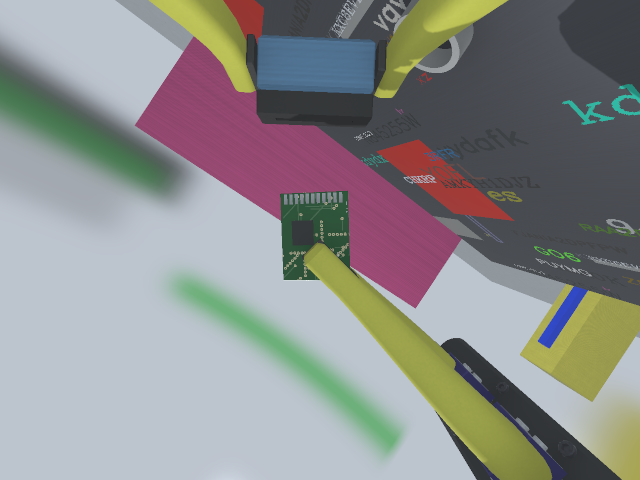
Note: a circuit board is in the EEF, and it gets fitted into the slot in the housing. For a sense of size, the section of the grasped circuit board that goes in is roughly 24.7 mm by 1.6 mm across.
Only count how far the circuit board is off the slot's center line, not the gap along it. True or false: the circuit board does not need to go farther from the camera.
True
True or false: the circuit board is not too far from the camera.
False
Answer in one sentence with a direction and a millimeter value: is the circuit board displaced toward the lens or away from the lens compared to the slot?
It is displaced 4.5 mm away from the lens.
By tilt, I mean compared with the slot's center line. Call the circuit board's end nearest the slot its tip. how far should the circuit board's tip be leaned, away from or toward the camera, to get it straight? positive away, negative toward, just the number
-3°
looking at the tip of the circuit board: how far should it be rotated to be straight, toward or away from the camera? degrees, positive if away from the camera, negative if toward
-3°
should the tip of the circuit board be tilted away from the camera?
no
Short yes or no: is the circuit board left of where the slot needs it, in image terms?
No
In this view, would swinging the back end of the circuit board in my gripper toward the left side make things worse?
No
